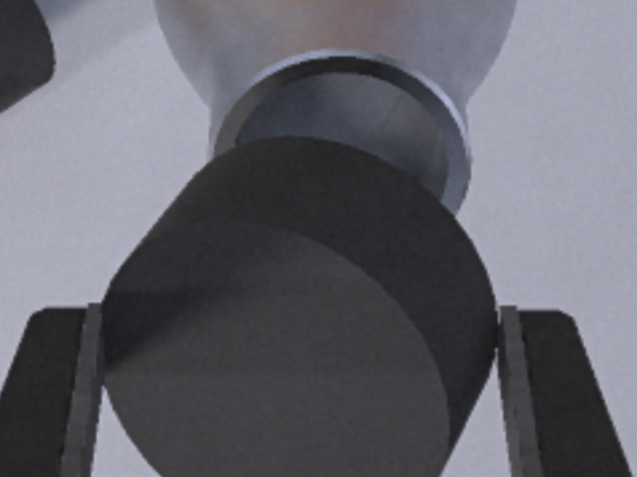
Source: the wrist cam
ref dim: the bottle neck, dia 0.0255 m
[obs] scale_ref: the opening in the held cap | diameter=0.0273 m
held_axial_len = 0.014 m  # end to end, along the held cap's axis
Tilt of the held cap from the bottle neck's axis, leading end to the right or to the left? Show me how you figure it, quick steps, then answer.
Leading end at [328, 292]
10 mm back along its center line: [287, 357]
If it were straight, that would be at [329, 363]
The difference has a component of 42.2 px to the left
At about 11.69 px/mm, that's 42.2 / 11.69 = 3.6 mm
Its tail end leans asin(3.6 / 10) = 21° that way, so its leading end points to the right
Final answer: right

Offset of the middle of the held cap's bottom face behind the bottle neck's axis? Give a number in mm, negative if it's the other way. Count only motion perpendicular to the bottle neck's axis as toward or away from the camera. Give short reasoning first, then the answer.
Leading end at [328, 292], bottle neck at [339, 168]
Gap along the axis ≈ 15.1 mm
Pushed straight on, it lands at [327, 197]
Its miss has a component of 29.2 px away from the viewer
Scale that way ≈ 8.89 px/mm
Offset = 29.2 / 8.89 = 3.3 mm
Final answer: 3.3

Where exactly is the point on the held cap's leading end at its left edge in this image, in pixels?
[167, 258]

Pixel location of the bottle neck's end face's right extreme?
[466, 166]

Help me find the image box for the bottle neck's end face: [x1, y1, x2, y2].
[212, 56, 466, 275]

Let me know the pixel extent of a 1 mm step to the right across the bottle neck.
10.4

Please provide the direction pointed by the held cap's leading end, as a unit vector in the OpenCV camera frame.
[0.36, -0.33, 0.87]

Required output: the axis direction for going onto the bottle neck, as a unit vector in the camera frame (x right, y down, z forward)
[0.00, -0.37, 0.93]

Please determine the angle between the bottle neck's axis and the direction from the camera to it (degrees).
33

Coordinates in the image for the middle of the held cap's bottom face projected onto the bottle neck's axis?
[341, 261]
